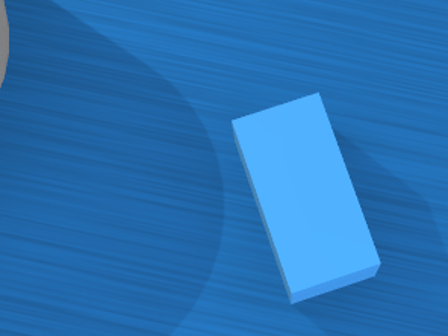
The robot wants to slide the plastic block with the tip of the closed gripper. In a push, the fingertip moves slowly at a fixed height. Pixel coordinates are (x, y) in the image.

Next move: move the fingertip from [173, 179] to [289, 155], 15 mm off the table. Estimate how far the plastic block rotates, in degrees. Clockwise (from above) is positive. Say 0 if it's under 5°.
36
